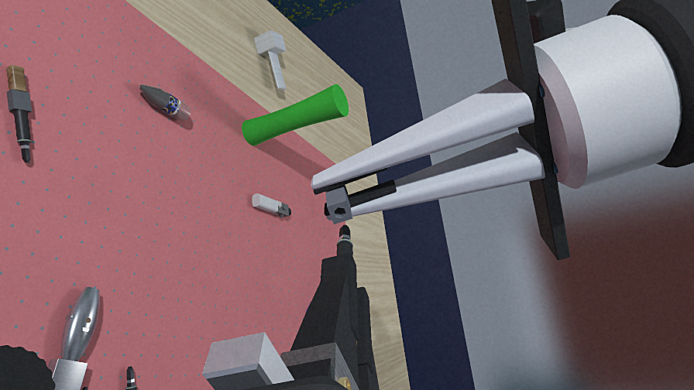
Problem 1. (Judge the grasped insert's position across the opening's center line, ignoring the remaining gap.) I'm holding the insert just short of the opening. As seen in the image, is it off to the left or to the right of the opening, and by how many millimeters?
To the right, 1.1 mm
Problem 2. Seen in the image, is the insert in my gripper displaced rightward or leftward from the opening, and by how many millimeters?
Rightward, 1.1 mm
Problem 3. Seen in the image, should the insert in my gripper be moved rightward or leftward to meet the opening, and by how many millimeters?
Leftward, 1.1 mm
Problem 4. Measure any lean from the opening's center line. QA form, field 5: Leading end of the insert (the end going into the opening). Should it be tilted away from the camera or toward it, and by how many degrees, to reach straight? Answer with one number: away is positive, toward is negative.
4.9°
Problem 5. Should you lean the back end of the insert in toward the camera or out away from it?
toward
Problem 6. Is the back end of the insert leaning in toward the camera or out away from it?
away
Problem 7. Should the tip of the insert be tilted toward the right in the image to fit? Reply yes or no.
no
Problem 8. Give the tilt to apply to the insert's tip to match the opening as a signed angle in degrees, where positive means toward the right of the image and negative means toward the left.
-5.5°
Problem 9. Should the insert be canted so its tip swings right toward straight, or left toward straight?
Left
